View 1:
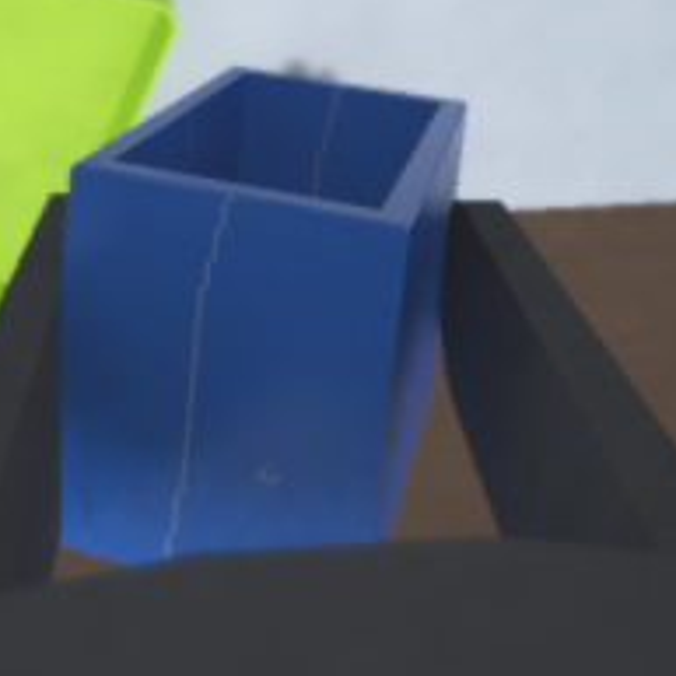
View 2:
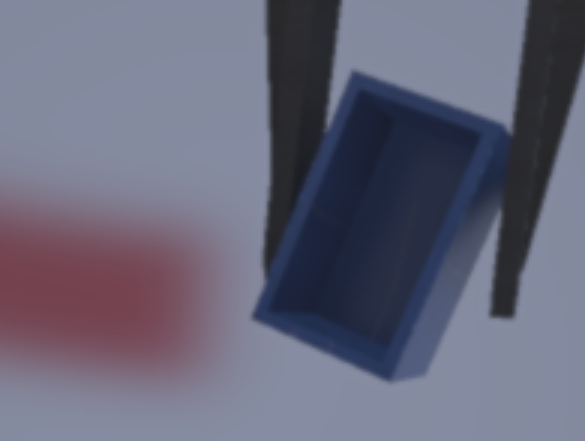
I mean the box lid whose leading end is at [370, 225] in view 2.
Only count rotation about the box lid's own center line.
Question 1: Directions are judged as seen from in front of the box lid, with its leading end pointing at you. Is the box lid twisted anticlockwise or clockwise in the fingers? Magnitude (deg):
17° clockwise

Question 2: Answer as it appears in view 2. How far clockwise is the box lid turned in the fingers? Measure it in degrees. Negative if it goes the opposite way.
17

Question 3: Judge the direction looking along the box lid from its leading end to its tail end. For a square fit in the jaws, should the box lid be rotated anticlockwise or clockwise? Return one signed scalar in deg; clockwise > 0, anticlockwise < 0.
-17
